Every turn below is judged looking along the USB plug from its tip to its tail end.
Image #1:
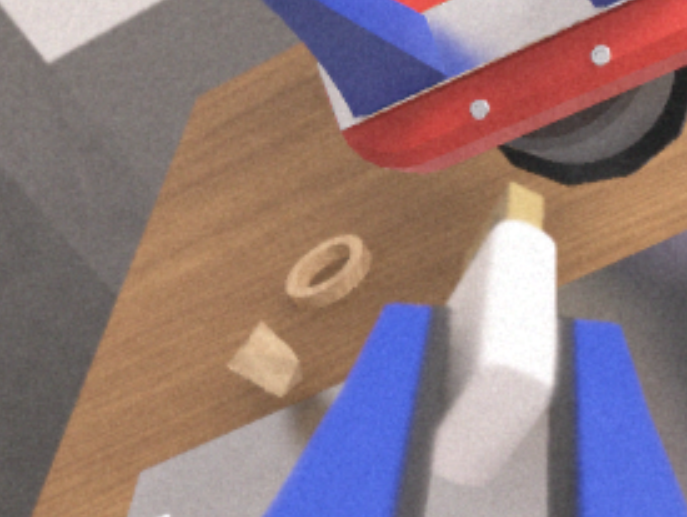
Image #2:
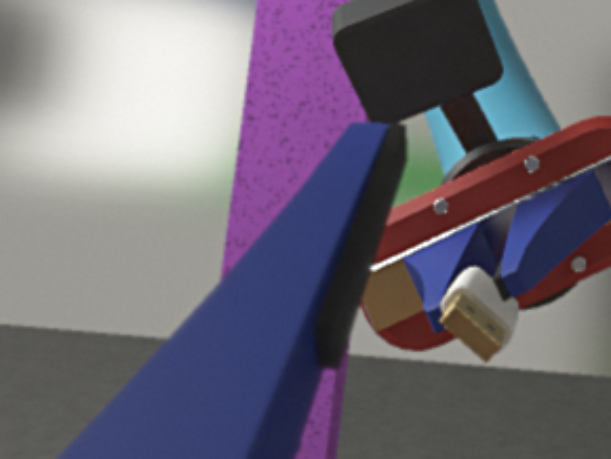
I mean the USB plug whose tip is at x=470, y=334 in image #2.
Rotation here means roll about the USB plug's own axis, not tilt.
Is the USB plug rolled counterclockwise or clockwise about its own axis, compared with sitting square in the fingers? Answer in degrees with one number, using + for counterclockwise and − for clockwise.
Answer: 24
